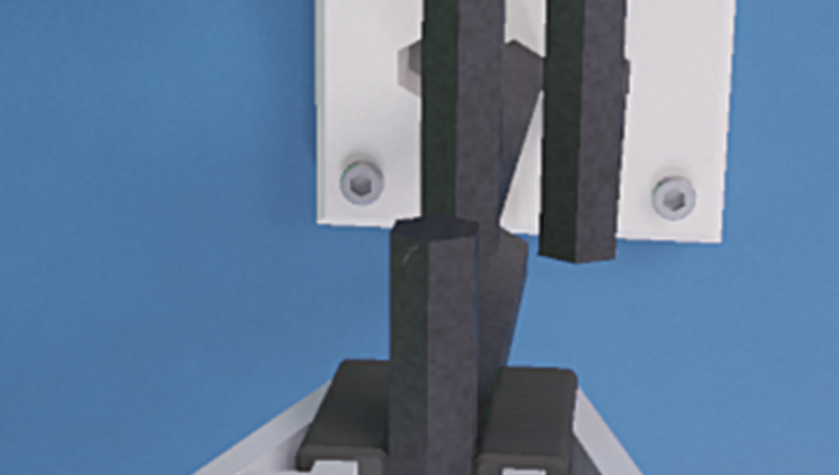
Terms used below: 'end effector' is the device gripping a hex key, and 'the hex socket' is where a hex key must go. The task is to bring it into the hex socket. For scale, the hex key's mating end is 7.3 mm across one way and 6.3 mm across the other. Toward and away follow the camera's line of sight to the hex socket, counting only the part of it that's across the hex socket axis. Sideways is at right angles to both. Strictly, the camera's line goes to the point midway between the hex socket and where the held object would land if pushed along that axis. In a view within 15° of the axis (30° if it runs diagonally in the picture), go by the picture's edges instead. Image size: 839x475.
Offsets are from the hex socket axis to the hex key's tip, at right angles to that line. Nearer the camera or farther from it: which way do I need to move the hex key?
Nearer the camera.
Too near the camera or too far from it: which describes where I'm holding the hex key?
Too far from it.
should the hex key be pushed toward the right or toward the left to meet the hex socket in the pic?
toward the left
